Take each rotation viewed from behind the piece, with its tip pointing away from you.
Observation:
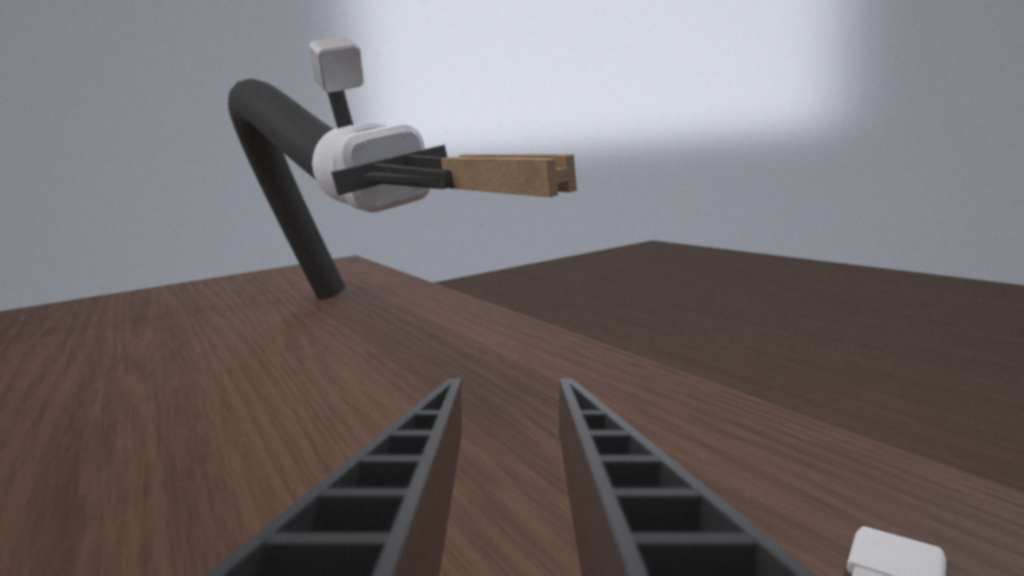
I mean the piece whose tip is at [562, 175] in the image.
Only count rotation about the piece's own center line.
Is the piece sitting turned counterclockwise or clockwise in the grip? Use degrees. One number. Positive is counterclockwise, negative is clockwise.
4
